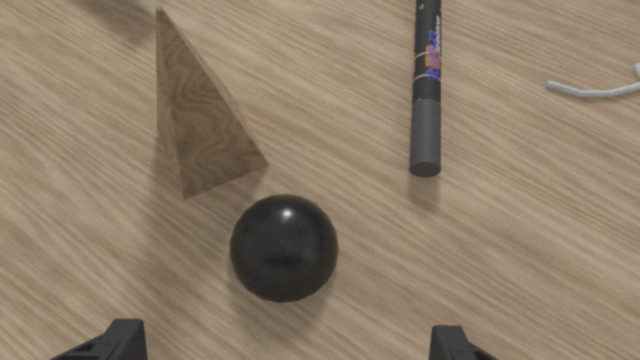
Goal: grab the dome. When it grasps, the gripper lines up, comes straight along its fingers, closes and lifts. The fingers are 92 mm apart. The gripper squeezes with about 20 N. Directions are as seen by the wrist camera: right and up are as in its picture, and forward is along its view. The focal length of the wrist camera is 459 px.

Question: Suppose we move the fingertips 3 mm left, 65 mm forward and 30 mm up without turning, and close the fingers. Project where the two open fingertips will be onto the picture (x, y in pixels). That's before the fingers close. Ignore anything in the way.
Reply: (193, 229) and (389, 233)

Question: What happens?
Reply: It's held firmly, and lifts cleanly.
